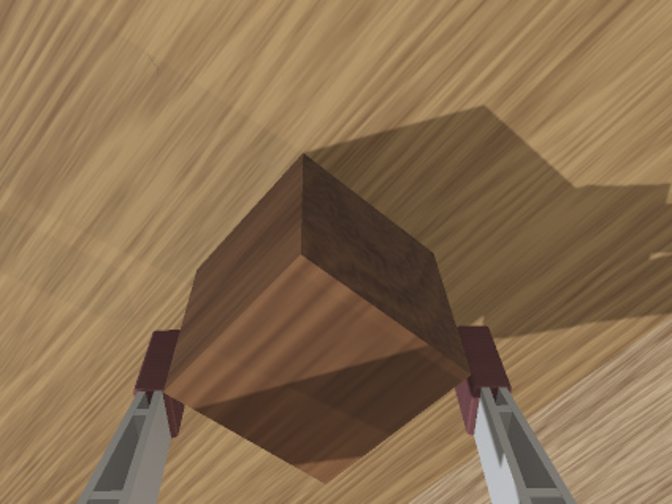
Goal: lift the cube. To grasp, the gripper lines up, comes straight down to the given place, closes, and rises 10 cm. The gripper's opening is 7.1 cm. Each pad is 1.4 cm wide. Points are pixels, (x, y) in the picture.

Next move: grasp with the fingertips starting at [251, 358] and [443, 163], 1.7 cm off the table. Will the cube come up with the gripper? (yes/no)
yes
